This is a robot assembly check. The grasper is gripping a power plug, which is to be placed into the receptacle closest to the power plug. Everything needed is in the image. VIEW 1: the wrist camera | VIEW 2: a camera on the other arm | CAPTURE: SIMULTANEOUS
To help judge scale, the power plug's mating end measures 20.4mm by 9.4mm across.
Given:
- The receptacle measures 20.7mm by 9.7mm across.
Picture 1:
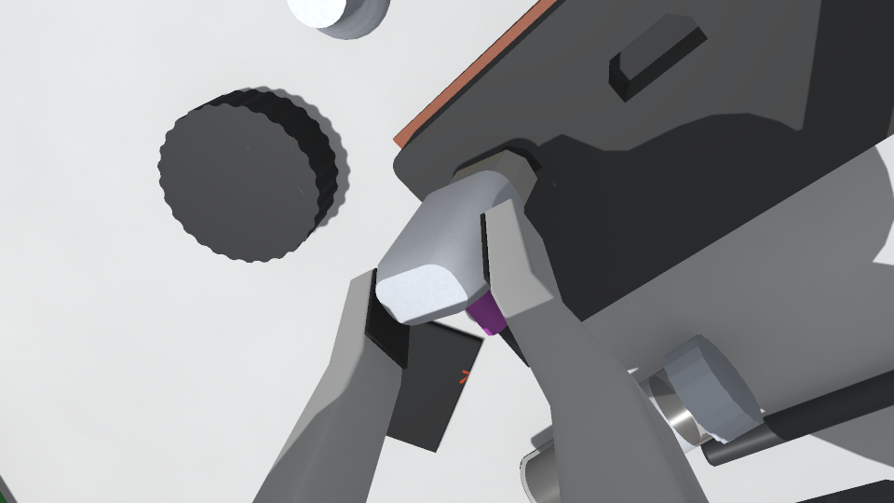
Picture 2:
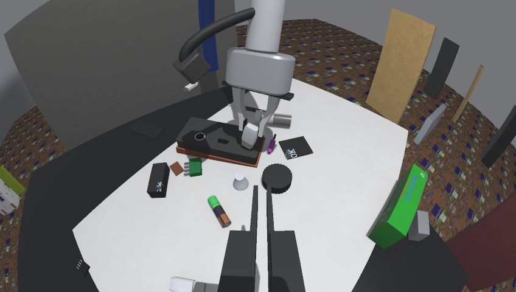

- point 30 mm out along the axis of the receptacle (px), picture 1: [478, 233]
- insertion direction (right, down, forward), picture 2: [-0.06, 0.67, 0.74]
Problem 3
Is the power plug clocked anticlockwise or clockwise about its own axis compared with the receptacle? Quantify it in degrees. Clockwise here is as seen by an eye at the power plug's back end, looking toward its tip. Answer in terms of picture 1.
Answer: 12° clockwise
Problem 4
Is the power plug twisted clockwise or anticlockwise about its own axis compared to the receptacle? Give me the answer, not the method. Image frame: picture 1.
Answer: clockwise
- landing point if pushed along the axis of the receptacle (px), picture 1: [494, 168]
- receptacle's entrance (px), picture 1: [497, 177]
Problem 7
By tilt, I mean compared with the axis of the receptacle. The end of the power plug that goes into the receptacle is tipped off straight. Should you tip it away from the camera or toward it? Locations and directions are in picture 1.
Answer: away
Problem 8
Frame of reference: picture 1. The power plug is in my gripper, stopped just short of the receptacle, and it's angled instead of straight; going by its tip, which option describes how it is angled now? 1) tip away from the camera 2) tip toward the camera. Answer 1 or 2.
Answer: 2
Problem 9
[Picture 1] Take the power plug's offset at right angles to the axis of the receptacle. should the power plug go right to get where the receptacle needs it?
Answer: yes
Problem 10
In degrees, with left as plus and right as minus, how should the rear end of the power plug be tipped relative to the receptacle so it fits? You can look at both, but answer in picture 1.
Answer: -6°
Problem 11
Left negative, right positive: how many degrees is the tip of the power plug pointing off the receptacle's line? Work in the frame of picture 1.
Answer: 6°
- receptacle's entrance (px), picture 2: [247, 146]
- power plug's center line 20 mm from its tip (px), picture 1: [464, 221]
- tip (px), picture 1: [491, 176]
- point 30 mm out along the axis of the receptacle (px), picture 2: [248, 134]
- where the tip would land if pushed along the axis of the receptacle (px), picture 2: [246, 147]
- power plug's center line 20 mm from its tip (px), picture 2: [249, 137]
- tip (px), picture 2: [246, 145]
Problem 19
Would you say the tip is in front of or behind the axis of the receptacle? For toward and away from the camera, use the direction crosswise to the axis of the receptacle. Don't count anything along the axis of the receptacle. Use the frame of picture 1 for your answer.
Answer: in front
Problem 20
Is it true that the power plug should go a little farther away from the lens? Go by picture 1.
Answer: Yes
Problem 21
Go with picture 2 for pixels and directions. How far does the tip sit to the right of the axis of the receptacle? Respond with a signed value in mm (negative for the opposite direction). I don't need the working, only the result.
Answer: -1.7
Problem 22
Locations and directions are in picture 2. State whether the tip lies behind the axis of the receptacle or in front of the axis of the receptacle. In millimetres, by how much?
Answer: 2.0 mm in front
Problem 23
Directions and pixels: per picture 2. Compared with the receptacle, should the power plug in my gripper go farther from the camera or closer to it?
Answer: It should go farther from the camera.
